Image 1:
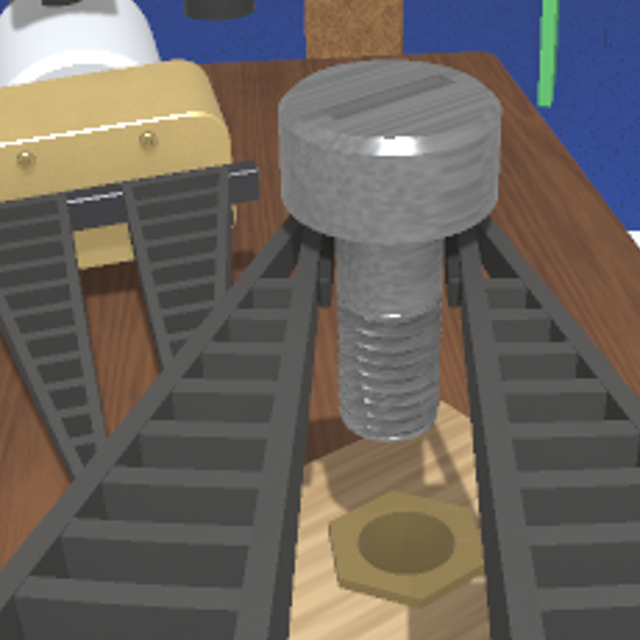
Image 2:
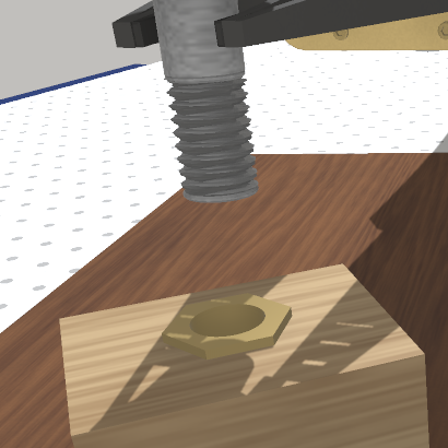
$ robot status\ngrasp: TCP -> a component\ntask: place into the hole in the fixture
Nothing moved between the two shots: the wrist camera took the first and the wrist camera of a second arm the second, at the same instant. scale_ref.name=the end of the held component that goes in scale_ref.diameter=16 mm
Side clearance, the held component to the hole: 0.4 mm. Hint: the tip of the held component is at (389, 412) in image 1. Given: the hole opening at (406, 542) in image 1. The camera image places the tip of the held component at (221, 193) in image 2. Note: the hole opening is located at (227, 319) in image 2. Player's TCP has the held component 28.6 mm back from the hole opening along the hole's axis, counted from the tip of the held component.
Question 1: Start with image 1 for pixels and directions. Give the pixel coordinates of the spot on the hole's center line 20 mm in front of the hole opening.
(407, 451)

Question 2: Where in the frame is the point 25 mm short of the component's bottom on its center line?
(389, 279)

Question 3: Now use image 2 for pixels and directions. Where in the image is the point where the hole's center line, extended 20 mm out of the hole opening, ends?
(212, 234)

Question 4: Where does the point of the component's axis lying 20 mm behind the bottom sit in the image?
(207, 92)

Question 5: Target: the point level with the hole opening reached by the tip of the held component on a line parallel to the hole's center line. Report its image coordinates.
(242, 318)

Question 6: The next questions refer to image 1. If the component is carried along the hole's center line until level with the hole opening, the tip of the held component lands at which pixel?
(389, 546)

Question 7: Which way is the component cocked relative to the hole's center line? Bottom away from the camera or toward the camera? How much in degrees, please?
3° away

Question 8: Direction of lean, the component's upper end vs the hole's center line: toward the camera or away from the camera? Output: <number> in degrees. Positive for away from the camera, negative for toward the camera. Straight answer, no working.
-3

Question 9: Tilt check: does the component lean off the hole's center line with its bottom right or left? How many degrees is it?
0°

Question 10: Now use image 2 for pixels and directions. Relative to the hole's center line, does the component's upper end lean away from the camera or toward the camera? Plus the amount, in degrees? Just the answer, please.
3° away

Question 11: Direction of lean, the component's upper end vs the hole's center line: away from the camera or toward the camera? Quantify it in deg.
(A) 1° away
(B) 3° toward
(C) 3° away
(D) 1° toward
C
